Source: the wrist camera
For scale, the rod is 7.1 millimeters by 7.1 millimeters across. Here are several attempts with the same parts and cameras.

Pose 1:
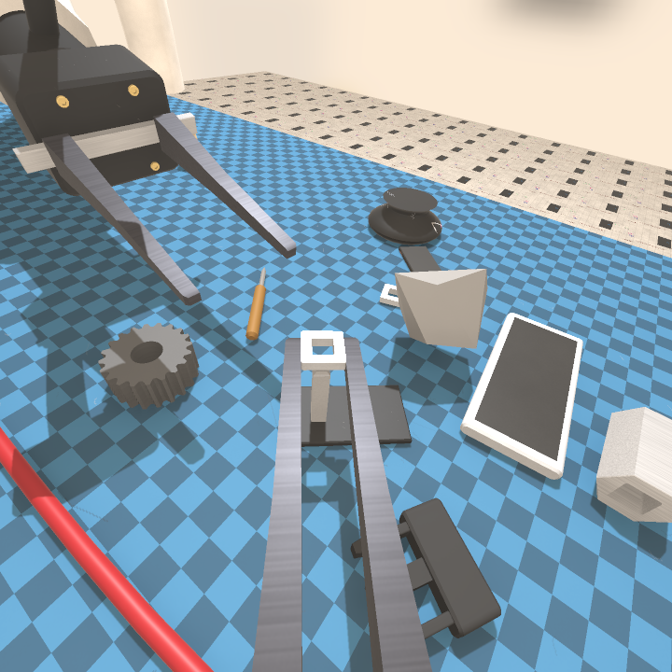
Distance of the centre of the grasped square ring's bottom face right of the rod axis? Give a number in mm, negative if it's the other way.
0.0
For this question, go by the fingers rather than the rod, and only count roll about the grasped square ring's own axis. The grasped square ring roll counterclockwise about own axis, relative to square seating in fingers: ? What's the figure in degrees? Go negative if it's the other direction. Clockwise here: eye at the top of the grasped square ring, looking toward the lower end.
0
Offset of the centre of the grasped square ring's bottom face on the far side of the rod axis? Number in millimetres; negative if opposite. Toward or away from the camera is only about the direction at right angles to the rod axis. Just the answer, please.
0.1
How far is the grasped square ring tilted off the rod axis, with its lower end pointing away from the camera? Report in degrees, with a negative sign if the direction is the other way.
0
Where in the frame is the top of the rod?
x=321, y=367

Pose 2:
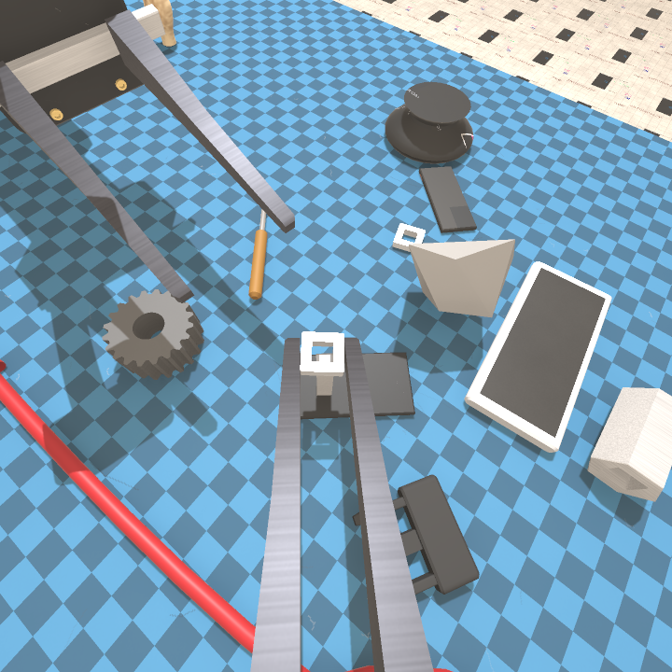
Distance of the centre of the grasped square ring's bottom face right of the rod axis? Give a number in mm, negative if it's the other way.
-1.2
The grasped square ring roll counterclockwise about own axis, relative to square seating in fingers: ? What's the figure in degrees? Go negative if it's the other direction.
-3
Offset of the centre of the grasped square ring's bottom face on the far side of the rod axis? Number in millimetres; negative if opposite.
1.5
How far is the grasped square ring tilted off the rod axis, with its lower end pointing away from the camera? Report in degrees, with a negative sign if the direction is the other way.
0
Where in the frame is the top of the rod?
x=325, y=360

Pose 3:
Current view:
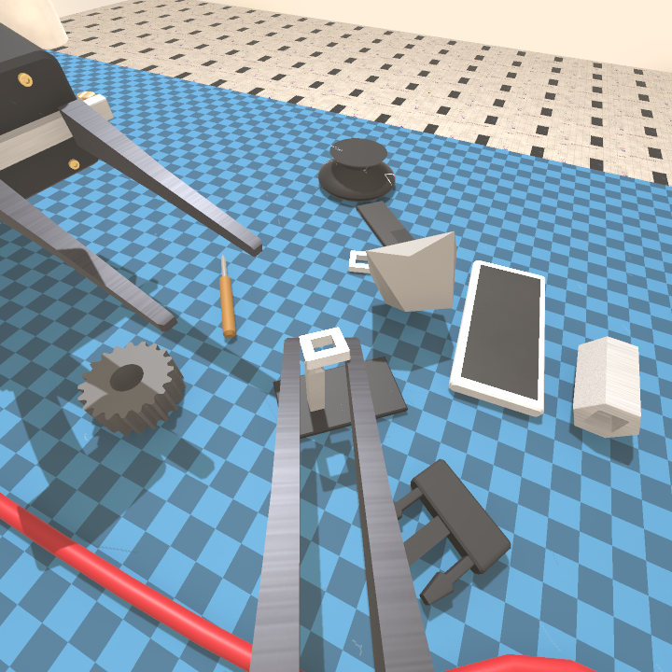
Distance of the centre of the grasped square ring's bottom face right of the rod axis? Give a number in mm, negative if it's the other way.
4.3
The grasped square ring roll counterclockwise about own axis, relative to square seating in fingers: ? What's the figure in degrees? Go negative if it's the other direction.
10
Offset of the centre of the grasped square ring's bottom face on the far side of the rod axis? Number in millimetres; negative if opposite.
-0.3
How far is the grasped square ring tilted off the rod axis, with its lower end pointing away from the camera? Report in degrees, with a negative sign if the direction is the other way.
-17
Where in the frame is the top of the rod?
x=314, y=364

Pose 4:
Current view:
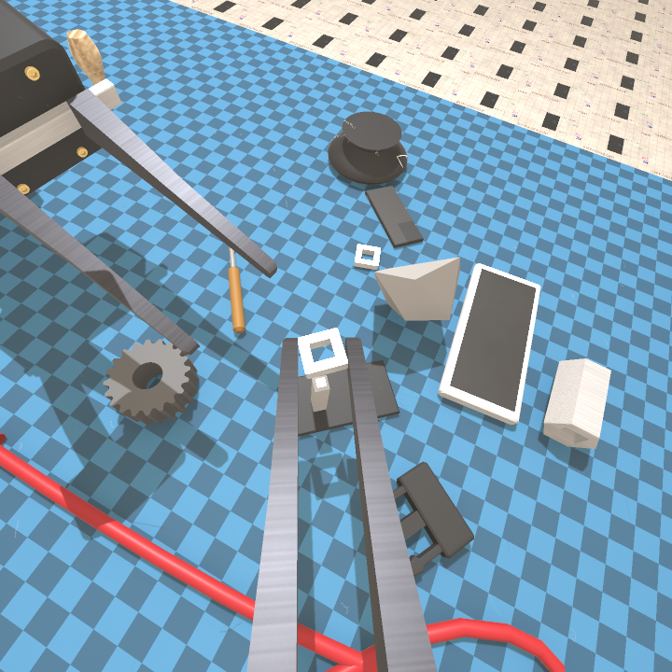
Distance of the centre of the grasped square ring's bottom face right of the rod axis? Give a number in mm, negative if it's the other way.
-0.3
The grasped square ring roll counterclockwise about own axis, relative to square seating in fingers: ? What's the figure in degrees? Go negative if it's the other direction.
11
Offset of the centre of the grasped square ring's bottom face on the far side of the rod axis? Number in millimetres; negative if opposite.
2.0
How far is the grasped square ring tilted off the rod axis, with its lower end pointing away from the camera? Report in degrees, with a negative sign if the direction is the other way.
-4
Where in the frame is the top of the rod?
x=321, y=382
